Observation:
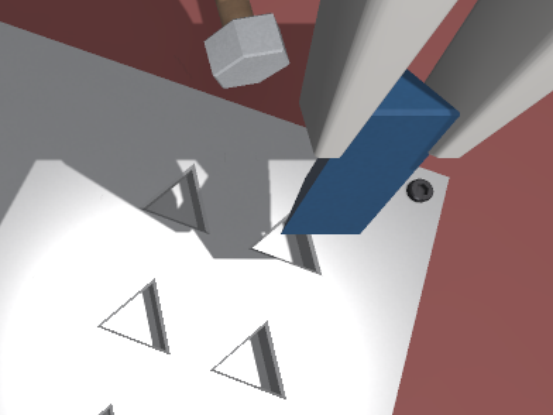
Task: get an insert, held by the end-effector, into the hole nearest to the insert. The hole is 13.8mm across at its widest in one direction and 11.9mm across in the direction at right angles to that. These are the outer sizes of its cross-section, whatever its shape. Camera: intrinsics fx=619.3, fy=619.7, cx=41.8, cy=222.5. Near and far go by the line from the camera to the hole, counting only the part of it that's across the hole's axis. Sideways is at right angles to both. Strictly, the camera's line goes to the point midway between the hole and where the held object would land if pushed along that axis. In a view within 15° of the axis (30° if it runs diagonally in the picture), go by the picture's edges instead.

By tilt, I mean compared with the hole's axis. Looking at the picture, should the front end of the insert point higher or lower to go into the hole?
higher
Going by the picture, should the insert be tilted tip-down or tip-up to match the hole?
tip-up
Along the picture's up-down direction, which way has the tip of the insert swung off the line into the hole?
Downward
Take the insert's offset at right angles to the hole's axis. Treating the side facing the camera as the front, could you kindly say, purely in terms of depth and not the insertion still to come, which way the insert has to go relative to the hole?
Toward the back
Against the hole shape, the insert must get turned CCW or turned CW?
CW
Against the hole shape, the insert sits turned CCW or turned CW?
CCW
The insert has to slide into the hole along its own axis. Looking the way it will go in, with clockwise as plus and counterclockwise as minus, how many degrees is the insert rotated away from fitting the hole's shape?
-21.0°
